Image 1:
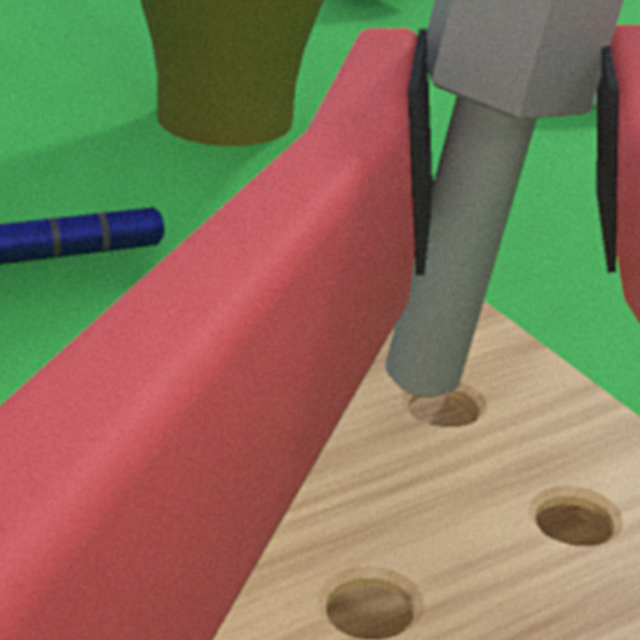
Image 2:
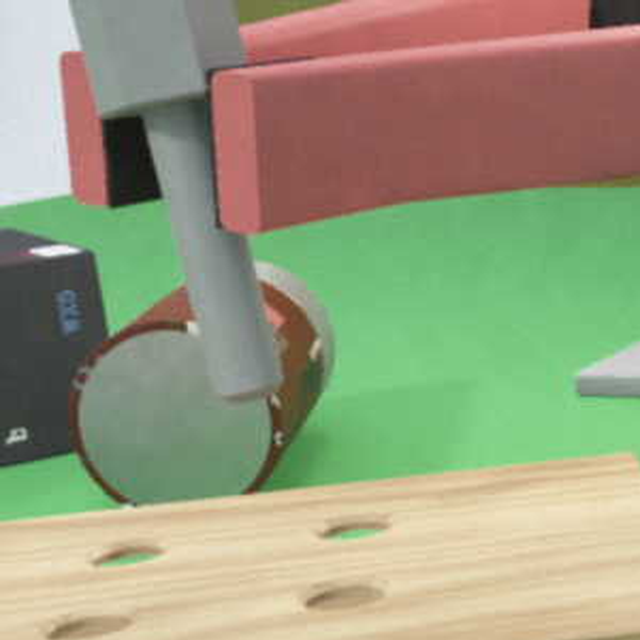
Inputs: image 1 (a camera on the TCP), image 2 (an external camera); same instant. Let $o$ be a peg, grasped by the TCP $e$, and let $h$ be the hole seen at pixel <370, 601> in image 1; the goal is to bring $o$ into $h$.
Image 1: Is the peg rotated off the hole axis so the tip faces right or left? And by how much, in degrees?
8° left
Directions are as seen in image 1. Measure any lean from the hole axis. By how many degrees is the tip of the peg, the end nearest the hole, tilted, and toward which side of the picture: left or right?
8° to the left
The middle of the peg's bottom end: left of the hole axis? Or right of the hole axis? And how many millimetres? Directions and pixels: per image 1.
2.5 mm right
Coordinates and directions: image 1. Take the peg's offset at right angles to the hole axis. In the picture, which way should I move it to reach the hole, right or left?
left
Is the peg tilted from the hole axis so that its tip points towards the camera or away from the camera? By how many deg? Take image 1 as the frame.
0°
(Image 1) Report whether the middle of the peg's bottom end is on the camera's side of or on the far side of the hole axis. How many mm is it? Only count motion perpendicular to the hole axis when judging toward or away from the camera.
10.9 mm to the far side
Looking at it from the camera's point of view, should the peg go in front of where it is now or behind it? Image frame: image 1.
front
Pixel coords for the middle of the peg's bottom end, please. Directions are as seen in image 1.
(420, 382)
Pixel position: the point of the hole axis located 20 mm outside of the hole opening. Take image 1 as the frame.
(388, 430)
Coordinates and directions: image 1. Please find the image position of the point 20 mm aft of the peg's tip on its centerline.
(468, 208)
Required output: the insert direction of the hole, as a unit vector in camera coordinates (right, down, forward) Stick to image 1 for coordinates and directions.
[-0.12, 0.92, 0.39]
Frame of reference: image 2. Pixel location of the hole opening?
(354, 526)
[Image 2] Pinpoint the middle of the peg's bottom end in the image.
(252, 398)
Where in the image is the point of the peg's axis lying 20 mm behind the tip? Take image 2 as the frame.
(207, 223)
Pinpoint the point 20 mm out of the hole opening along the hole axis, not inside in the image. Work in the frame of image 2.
(331, 364)
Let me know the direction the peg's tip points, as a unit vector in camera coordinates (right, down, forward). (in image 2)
[0.19, 0.96, 0.22]
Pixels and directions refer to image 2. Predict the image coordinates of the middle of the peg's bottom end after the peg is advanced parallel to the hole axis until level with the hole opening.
(276, 552)
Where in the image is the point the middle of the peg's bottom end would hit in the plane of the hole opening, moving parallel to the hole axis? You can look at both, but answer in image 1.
(403, 532)
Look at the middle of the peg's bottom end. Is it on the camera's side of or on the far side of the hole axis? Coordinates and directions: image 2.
Camera's side
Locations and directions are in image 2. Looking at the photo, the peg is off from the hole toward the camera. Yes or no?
Yes
